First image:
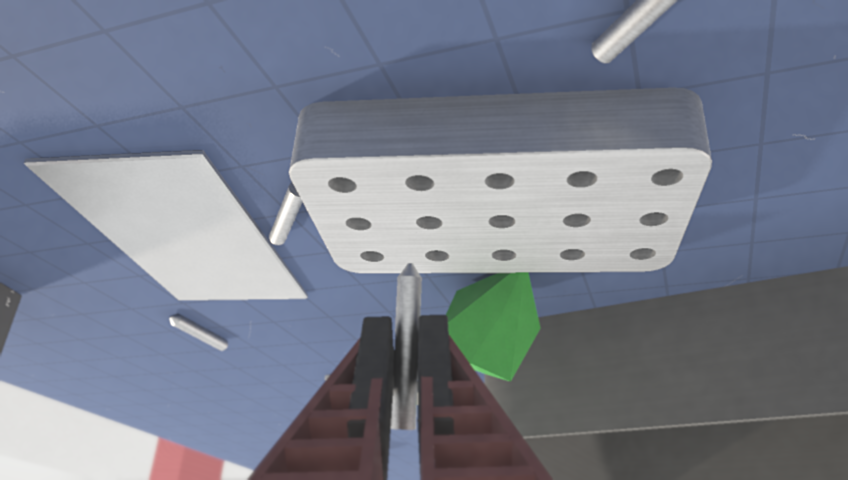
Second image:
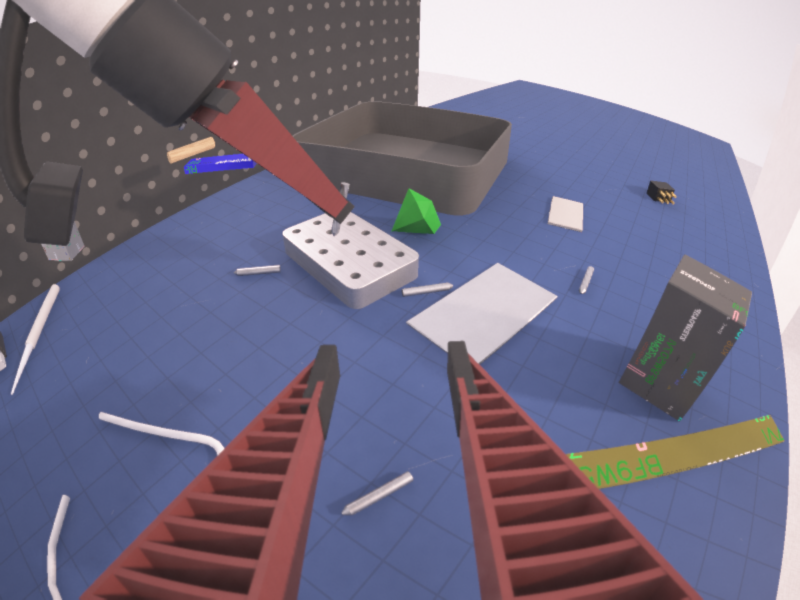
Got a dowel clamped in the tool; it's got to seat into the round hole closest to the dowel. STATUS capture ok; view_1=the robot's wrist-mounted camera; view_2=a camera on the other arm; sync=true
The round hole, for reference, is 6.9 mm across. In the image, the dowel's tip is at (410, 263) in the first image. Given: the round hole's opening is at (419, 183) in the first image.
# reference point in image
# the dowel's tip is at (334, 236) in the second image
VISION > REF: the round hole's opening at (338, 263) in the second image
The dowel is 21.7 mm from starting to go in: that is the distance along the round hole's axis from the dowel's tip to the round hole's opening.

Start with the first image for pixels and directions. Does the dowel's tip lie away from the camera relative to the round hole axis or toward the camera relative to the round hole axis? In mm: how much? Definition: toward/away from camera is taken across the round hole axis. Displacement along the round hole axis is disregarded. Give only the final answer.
Toward, 2 mm

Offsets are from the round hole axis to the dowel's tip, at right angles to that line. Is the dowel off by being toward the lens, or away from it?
Toward the lens, 2 mm.

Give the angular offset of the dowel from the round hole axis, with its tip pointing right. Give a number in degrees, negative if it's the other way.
-2

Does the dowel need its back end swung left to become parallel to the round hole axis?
Yes

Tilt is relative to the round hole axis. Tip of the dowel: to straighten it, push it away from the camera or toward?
Away

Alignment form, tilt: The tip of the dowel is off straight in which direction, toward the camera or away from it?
The tip is off straight by 17° toward the camera.
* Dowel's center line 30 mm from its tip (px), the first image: (404, 406)
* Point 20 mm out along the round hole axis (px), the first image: (414, 260)
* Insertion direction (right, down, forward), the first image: [0.05, -0.88, 0.47]
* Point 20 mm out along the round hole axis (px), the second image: (336, 237)
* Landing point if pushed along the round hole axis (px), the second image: (336, 264)
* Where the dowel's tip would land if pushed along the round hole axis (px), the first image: (416, 178)
